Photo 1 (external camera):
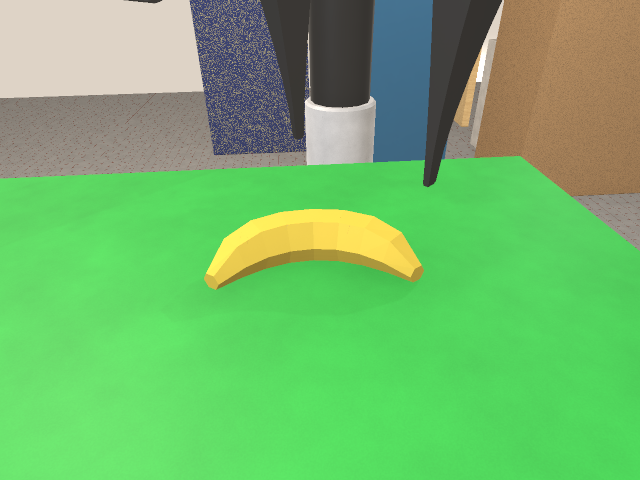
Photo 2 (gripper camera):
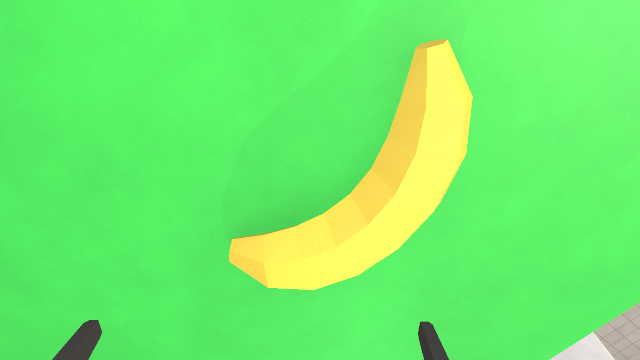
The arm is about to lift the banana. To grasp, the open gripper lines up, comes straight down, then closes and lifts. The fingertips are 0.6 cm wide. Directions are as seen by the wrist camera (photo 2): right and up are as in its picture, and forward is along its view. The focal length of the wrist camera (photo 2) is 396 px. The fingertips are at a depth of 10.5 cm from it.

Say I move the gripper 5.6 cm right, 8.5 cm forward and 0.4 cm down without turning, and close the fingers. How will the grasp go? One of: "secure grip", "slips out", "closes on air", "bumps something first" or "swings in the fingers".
bumps something first
